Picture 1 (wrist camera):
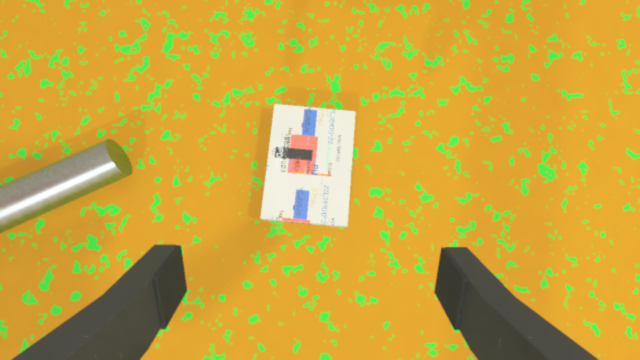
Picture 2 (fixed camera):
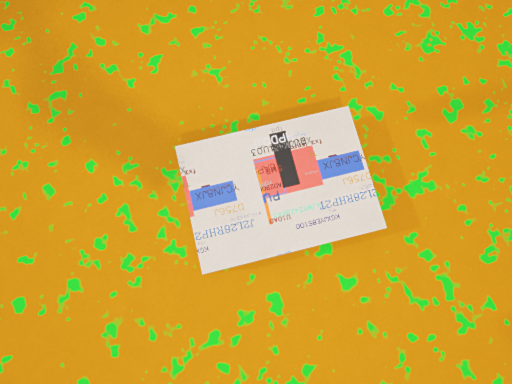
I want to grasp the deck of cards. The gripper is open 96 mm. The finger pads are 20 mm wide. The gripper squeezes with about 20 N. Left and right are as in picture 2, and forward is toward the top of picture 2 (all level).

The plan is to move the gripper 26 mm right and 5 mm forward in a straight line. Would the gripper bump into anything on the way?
No.
